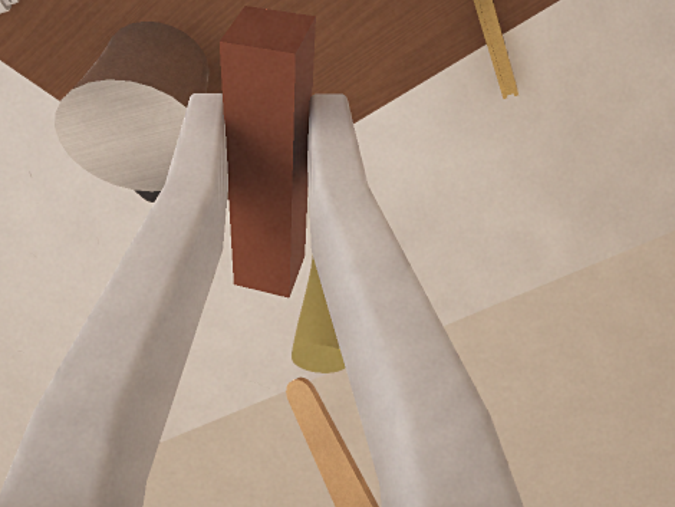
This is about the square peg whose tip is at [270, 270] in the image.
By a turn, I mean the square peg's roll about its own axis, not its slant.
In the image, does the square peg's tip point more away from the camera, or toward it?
Away
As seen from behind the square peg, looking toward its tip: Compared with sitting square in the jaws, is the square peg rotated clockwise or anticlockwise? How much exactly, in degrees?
Clockwise, 17°
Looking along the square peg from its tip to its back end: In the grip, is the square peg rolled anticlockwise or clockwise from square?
Anticlockwise
